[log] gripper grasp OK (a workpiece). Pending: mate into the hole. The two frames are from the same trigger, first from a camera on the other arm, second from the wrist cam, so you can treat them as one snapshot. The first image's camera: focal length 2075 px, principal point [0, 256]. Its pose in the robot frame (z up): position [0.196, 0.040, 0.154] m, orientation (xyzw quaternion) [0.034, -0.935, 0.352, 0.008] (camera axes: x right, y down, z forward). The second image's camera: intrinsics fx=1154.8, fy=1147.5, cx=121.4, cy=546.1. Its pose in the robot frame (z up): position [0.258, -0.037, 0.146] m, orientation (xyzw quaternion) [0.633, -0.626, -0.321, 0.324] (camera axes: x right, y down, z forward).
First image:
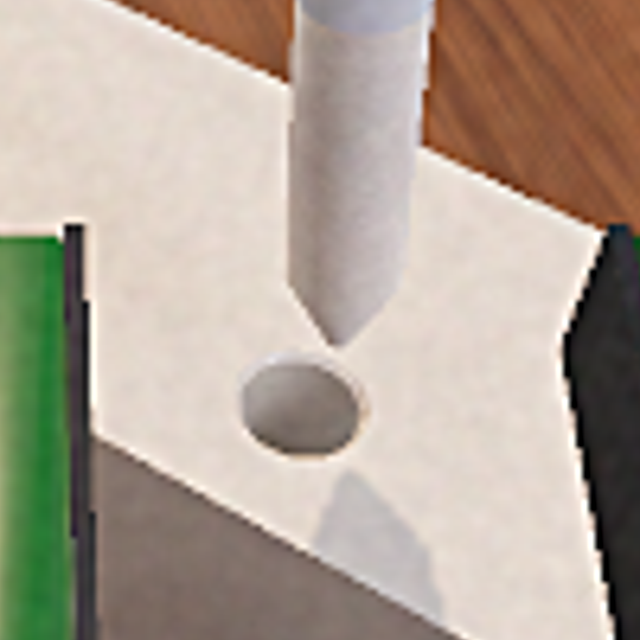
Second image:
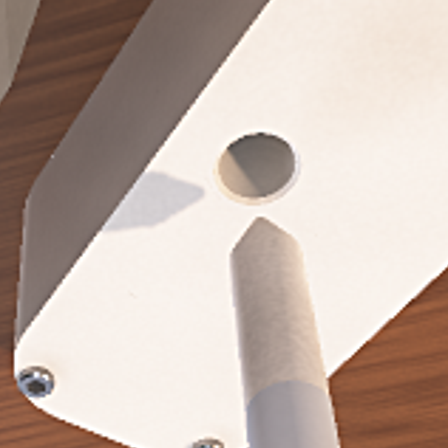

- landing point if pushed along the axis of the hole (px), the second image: [255, 180]
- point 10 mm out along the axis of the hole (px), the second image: [263, 225]
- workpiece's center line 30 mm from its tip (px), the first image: [362, 18]
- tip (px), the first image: [338, 336]

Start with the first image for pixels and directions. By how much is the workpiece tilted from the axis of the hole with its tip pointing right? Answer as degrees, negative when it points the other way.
6.3

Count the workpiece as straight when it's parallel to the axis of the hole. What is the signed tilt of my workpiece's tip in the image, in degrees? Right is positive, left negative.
6.3°
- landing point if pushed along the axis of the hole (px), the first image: [321, 405]
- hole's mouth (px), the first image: [300, 404]
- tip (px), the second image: [260, 224]
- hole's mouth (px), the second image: [257, 169]

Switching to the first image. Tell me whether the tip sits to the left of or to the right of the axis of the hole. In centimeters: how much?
right, 0.1 cm

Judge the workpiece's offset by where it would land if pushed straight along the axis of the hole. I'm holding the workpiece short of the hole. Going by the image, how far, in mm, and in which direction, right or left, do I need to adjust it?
1 mm, left
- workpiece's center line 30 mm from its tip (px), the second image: [285, 397]
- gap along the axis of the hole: 0.8 cm

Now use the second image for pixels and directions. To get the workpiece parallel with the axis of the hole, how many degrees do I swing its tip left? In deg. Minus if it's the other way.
-1.2

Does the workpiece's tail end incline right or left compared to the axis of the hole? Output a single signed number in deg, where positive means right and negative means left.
1.2
